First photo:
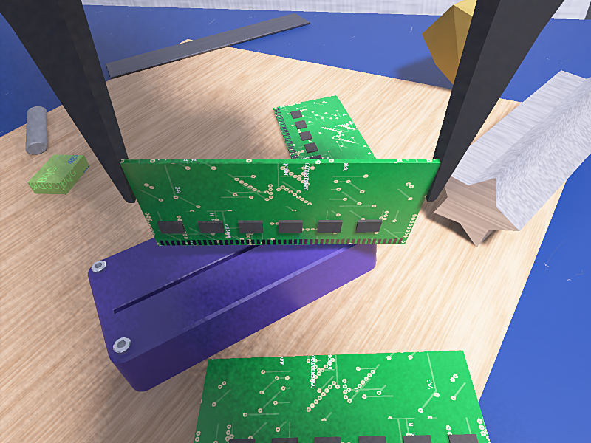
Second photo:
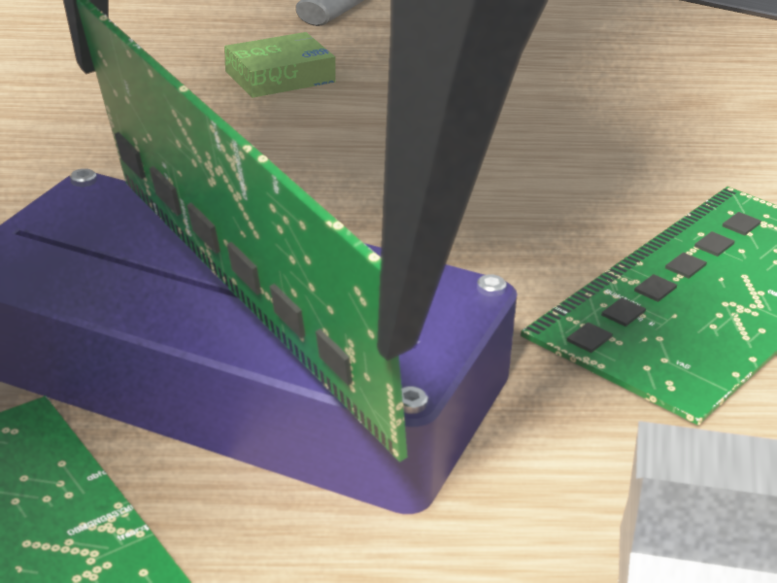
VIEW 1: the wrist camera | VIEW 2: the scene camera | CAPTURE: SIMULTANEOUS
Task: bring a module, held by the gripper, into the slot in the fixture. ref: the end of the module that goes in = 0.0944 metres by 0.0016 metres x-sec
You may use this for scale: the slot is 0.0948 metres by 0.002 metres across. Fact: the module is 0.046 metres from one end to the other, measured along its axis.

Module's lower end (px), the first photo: [282, 243]
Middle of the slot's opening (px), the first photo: [229, 256]
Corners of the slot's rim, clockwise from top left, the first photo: [118, 307], [323, 211], [325, 213], [119, 310]
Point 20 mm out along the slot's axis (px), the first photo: [218, 221]
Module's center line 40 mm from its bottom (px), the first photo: [282, 174]
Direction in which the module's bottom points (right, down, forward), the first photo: [-0.02, 0.57, 0.82]
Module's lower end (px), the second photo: [251, 306]
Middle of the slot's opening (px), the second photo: [205, 284]
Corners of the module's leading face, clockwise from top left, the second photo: [131, 190], [138, 186], [398, 449], [391, 453]
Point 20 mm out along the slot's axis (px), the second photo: [200, 200]
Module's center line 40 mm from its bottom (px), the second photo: [219, 144]
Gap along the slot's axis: 8 mm
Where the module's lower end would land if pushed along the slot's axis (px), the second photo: [252, 341]
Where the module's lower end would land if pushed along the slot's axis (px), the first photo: [285, 257]

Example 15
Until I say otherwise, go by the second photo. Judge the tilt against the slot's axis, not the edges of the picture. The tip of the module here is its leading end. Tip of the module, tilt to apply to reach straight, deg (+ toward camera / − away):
12°

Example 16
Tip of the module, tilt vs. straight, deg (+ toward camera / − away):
-12°

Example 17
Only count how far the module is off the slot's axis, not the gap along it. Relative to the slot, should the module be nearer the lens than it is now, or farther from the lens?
Farther

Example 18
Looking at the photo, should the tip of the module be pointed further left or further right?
It should be pointed further left.

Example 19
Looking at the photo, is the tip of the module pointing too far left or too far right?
It's pointing too far right.

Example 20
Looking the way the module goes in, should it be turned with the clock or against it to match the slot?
Against it

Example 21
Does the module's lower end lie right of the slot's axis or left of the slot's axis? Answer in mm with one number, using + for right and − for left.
+9

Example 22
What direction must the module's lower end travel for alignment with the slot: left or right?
Left

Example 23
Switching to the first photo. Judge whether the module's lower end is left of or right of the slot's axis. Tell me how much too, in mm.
Right, 21 mm

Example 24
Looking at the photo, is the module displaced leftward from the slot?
No

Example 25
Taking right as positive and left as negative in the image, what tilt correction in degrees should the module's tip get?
4°

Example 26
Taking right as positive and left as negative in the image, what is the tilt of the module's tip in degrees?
-4°
